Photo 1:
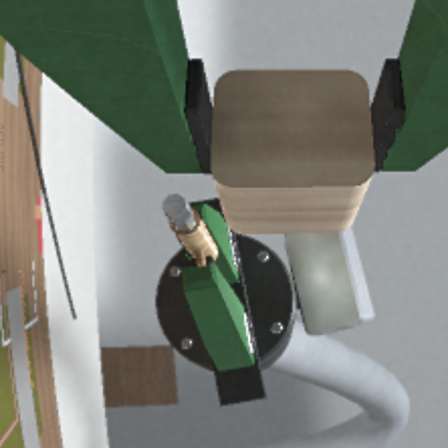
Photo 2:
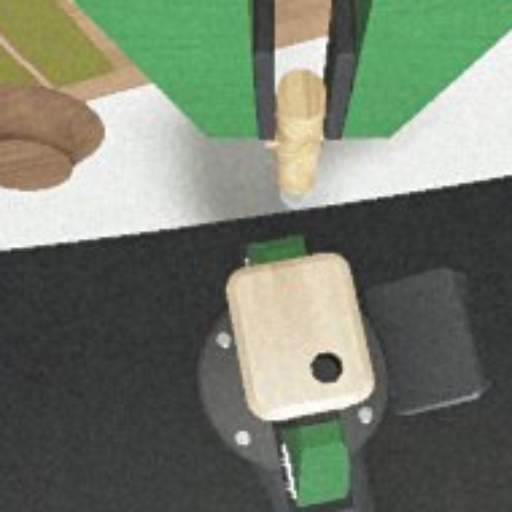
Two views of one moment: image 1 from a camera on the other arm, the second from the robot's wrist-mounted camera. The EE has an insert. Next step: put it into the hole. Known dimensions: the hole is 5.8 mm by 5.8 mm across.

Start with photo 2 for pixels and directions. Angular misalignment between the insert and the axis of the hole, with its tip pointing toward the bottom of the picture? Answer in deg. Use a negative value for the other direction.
-2
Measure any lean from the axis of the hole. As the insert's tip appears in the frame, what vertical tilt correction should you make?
Tip tilted down
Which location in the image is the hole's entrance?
[326, 367]
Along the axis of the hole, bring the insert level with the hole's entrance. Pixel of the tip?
[295, 193]
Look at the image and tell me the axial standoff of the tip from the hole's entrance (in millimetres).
0.2
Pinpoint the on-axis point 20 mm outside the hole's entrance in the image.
[334, 358]
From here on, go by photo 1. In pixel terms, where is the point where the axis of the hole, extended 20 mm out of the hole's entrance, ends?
[315, 224]
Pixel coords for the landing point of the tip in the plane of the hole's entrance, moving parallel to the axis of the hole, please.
[173, 204]
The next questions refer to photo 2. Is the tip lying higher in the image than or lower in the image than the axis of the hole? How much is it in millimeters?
32.9 mm higher
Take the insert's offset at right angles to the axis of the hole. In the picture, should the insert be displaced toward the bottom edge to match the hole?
Yes
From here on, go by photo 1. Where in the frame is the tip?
[174, 205]
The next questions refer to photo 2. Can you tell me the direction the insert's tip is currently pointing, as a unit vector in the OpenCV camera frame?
[-0.06, 0.38, 0.92]
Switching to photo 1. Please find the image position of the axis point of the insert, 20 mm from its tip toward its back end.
[189, 228]
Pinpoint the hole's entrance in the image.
[320, 200]
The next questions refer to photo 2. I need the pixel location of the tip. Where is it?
[295, 193]
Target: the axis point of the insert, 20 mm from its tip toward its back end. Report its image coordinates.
[296, 162]
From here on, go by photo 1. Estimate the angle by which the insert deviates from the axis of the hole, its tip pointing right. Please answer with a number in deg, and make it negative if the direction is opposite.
-2
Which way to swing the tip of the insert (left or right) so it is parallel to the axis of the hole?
right
